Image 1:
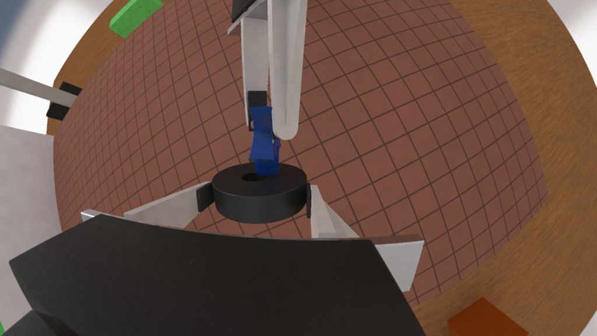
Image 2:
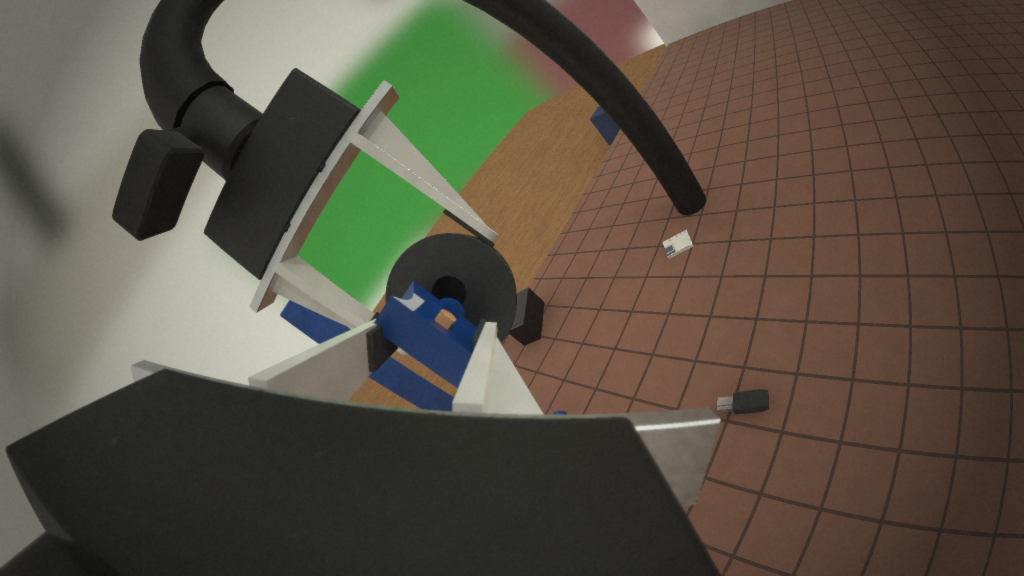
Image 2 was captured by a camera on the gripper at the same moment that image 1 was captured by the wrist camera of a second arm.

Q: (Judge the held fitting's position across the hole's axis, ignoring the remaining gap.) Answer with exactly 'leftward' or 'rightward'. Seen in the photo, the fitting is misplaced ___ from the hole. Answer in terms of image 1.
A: rightward
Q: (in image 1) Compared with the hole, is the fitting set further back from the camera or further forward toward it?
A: Further back
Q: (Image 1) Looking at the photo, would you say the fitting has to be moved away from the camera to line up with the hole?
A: No
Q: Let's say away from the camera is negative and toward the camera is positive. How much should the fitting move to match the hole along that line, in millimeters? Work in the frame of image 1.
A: +3.8 mm
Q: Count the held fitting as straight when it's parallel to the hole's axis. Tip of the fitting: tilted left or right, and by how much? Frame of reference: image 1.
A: Left by 2°
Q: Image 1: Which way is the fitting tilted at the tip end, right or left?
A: Left
